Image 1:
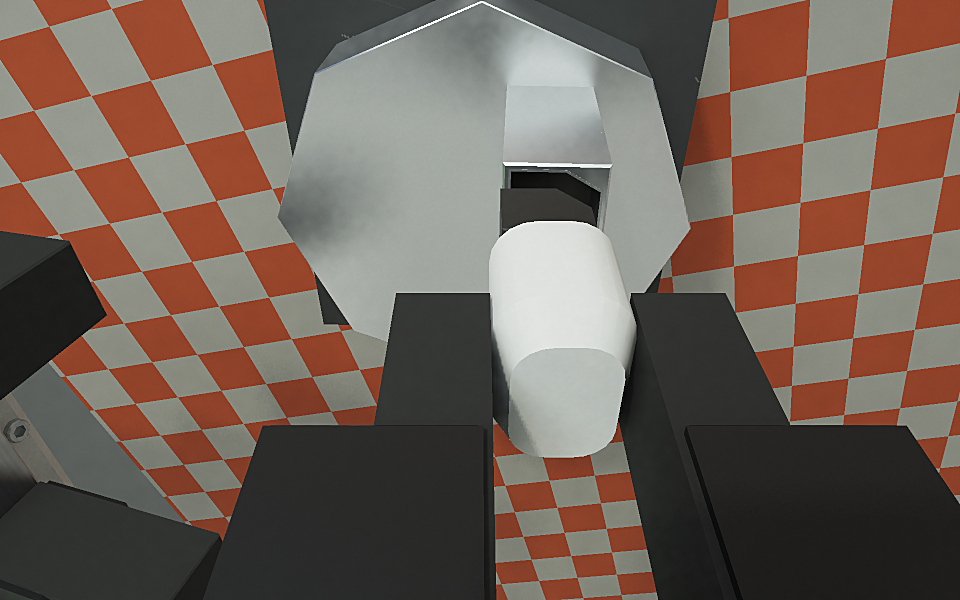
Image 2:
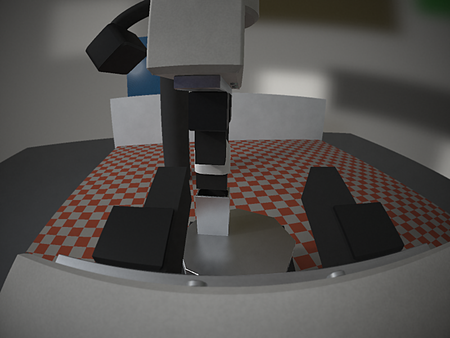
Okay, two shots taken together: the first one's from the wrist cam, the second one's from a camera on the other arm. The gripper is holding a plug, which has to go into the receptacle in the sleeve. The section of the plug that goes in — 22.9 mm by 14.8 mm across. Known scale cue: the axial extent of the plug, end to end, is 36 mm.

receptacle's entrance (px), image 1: (552, 232)
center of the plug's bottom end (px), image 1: (542, 248)
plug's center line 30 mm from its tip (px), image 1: (559, 372)
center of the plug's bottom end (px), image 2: (212, 185)
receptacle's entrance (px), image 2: (213, 191)
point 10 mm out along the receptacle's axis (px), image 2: (213, 180)
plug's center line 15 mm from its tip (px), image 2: (212, 167)
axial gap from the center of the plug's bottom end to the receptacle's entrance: 0.006 m
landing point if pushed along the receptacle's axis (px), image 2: (212, 192)
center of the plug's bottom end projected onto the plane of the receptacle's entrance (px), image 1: (541, 229)
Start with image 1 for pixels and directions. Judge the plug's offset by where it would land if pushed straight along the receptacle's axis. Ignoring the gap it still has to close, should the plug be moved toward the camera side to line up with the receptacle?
No
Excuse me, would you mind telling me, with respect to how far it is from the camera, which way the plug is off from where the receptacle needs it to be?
Too near the camera
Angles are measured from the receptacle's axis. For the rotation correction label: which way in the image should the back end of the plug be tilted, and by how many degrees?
Left, 3°
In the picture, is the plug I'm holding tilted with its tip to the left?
Yes
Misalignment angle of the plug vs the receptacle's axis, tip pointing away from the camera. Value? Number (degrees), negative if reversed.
-1
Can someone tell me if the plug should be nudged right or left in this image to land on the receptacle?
It should be nudged right.
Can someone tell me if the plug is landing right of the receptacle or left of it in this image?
It's landing left of it.
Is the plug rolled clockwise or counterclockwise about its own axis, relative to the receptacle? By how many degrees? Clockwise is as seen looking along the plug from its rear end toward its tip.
0°
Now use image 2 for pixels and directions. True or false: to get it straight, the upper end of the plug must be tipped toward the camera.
True
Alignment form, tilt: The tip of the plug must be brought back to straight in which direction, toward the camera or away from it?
The tip must be brought back 3° away from the camera.
